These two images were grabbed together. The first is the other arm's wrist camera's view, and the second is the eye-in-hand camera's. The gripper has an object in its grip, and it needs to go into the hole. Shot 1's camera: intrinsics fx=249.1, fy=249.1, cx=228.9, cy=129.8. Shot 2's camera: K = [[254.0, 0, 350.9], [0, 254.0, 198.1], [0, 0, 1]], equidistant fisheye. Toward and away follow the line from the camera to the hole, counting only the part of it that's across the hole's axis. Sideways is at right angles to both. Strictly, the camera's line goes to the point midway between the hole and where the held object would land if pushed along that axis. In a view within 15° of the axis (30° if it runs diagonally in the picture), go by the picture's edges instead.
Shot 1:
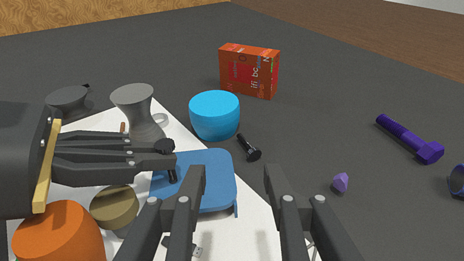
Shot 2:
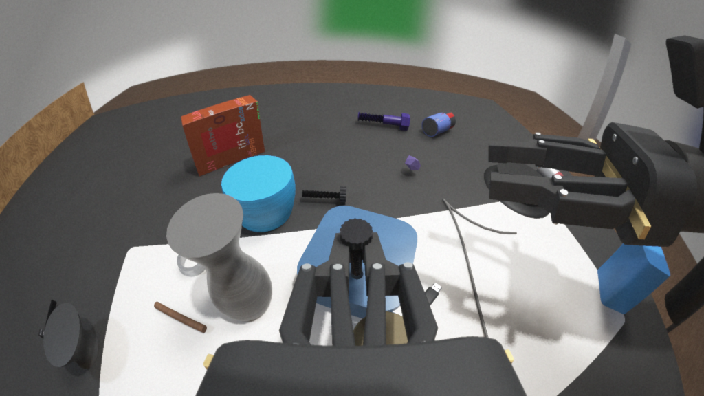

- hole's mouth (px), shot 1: [173, 180]
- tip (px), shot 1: [173, 178]
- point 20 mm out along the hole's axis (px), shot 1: [169, 167]
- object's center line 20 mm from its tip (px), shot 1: [169, 164]
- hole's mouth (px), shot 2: [357, 273]
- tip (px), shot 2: [356, 271]
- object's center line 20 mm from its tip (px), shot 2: [356, 255]
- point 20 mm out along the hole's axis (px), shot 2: [359, 258]
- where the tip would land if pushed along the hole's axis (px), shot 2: [356, 272]
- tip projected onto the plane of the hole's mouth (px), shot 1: [174, 179]
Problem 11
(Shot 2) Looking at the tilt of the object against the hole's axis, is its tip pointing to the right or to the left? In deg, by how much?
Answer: right, 4 degrees
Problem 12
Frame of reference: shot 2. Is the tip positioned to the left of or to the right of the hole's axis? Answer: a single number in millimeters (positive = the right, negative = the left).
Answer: -1
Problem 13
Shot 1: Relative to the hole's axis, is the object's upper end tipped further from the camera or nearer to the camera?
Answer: further
